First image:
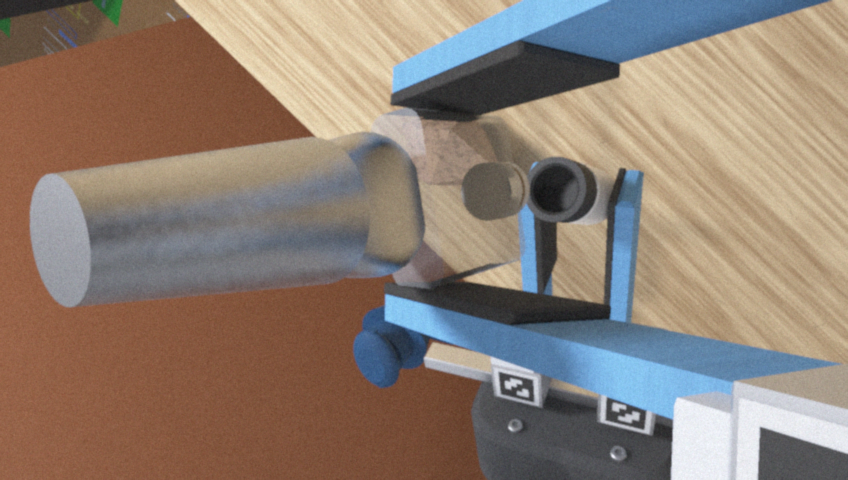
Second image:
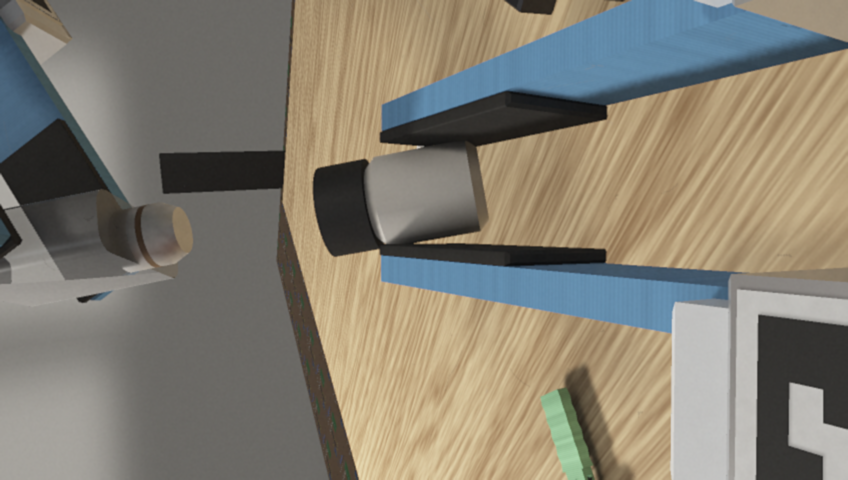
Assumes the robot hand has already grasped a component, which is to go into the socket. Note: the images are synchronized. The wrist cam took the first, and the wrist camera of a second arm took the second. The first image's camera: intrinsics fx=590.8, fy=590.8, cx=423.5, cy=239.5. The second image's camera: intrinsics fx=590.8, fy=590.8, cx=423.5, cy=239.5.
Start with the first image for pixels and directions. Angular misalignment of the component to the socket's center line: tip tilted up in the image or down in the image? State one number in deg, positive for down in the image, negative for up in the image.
-7.8
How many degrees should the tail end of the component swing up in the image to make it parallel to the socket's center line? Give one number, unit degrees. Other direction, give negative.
7.8
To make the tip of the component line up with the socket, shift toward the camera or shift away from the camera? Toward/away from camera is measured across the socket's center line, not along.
Away
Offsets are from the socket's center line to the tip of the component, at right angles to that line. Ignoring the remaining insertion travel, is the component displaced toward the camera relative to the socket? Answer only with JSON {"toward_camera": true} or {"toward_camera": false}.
{"toward_camera": true}
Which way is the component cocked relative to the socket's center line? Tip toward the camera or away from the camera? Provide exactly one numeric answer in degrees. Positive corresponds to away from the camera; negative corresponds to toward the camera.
-0.7
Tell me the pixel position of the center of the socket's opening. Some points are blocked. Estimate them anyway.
[553, 189]
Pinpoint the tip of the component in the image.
[511, 188]
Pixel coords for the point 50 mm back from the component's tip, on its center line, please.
[338, 208]
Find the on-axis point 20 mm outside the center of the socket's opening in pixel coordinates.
[518, 181]
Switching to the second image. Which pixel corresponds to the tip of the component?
[183, 229]
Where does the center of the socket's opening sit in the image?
[328, 212]
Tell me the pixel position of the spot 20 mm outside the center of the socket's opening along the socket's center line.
[220, 232]
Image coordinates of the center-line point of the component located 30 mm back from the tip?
[14, 263]
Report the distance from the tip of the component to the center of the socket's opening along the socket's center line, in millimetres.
26.0 mm
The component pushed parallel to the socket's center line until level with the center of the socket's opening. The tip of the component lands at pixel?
[323, 203]
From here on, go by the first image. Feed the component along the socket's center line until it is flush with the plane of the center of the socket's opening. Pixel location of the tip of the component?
[558, 197]
